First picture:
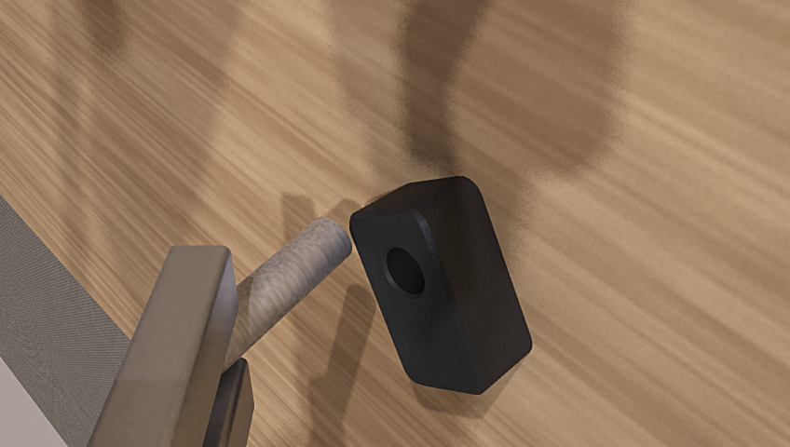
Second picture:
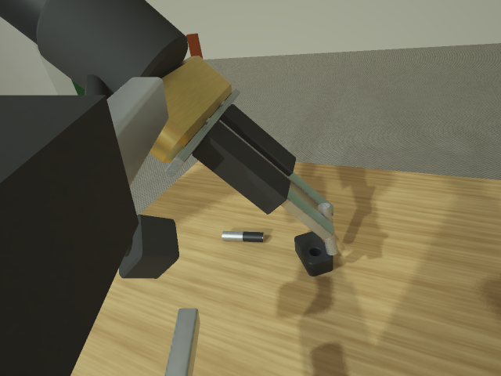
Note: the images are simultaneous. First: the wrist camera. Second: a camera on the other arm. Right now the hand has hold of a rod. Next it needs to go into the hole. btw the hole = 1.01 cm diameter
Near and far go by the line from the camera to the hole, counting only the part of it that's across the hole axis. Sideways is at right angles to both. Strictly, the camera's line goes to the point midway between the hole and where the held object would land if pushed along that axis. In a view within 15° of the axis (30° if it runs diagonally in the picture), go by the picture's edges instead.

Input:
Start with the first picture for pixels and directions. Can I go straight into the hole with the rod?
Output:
No. Swing the rod's rear end 10 degrees up in the image, pivoting on its tip. Shift the rod 13.0 mm down in the image and 8.3 mm towards the camera. Then slide it straight in.

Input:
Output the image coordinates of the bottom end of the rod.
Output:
[332, 237]

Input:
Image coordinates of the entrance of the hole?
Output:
[402, 272]

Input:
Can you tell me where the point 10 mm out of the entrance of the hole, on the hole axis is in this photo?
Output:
[365, 296]

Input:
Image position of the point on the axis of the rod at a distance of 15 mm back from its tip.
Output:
[281, 282]

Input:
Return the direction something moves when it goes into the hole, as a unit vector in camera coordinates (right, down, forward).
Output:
[0.69, -0.41, 0.60]

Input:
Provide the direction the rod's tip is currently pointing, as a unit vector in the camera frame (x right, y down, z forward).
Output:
[0.57, -0.54, 0.62]

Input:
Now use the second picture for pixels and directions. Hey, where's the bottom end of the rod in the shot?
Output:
[332, 251]

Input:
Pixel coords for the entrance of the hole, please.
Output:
[315, 251]

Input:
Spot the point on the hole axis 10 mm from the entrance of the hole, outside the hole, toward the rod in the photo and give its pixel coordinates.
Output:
[314, 243]

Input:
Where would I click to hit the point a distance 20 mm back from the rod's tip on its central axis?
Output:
[328, 233]

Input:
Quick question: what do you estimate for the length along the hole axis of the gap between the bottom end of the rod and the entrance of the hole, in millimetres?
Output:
4.4

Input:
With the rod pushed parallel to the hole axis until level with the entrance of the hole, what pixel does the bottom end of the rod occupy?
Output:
[332, 255]

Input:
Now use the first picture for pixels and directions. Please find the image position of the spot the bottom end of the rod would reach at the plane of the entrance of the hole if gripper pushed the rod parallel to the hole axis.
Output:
[348, 228]
